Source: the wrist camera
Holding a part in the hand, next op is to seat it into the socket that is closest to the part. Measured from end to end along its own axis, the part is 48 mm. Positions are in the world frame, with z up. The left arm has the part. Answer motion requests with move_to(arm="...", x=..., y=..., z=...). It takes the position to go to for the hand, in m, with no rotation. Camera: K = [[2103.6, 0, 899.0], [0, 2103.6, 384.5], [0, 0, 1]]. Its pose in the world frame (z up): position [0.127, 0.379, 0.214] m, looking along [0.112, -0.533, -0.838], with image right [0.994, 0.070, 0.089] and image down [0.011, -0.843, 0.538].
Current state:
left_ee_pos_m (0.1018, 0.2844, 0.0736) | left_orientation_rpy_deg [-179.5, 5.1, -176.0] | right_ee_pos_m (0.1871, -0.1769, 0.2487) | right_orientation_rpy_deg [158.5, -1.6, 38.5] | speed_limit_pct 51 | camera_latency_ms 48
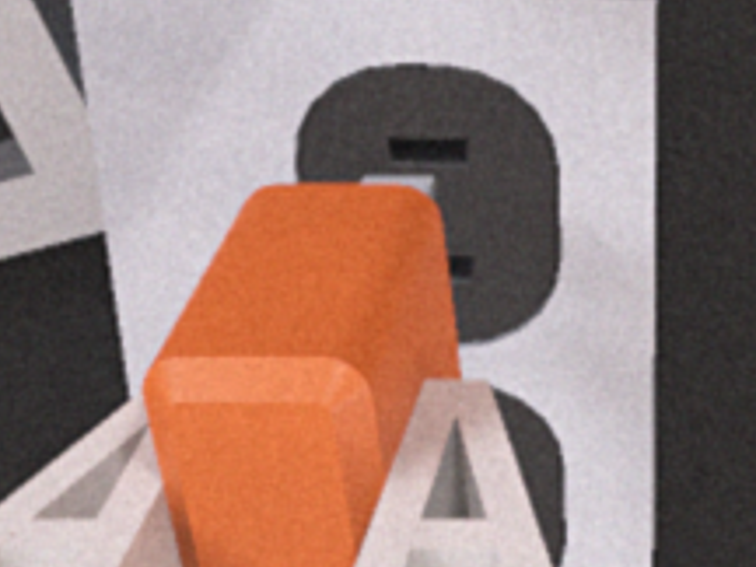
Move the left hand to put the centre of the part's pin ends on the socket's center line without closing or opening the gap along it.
move_to(arm="left", x=0.1022, y=0.2808, z=0.0736)
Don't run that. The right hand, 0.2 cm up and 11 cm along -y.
move_to(arm="right", x=0.1871, y=-0.2869, z=0.2507)
